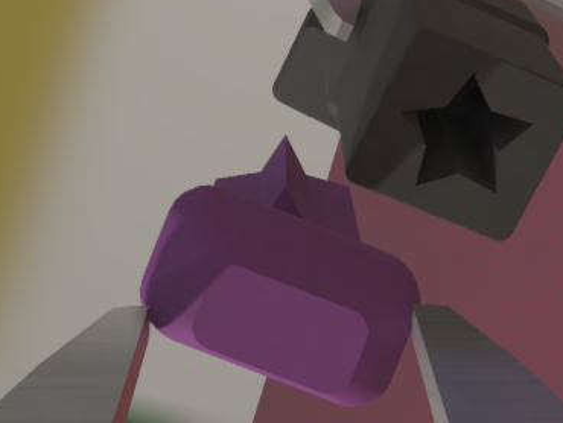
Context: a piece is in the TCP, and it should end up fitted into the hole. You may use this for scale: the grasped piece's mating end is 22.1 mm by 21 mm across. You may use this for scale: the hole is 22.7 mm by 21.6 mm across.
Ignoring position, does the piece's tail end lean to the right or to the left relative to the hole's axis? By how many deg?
2° right

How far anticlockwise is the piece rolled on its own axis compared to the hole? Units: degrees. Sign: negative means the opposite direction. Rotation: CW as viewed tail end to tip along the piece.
2

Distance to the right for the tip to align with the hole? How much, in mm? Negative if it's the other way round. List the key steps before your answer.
Tip at [281, 202], hole at [464, 137]
Gap along the axis ≈ 4.2 mm
Pushed straight in, it lands at [280, 189]
Its miss has a component of 189.4 px to the left
Scale that way ≈ 5.91 px/mm
Offset = 189.4 / 5.91 = 32.0 mm
Final answer: 32.0

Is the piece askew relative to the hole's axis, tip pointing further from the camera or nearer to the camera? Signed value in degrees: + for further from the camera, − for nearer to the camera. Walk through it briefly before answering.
Tip at [281, 202]
30 mm back along its center line: [280, 276]
If it were straight, that would be at [282, 318]
The difference has a component of 39.1 px nearer to the camera
At about 6.56 px/mm, that's 39.1 / 6.56 = 6.0 mm
Its tail end leans asin(6.0 / 30) = 12° that way, so its tip points further from the camera
Final answer: 12

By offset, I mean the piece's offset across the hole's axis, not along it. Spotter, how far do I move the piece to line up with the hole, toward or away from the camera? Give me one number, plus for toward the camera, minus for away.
+3.0 mm

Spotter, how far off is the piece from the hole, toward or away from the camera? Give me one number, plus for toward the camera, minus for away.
-3.0 mm

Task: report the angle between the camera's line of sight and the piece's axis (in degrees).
19

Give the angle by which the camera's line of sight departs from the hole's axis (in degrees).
29

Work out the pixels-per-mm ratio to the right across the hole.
5.9

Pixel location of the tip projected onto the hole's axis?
[468, 149]
